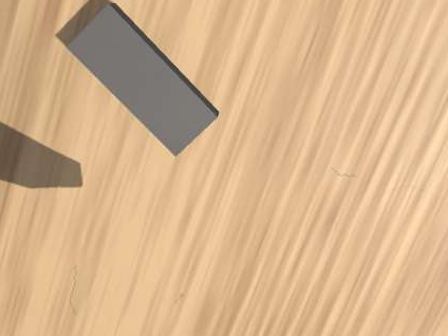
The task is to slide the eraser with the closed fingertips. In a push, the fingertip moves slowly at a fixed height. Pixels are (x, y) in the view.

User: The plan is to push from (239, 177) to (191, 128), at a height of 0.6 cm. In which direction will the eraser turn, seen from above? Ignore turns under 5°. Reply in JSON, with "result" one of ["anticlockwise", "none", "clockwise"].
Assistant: {"result": "none"}
